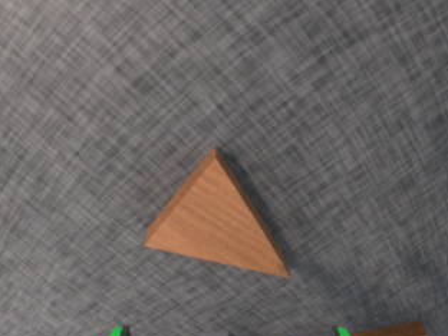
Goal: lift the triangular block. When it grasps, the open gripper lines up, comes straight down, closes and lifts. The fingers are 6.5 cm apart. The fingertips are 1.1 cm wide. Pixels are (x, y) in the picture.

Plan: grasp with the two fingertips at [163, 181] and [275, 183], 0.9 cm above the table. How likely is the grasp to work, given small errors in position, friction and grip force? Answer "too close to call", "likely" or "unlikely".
too close to call
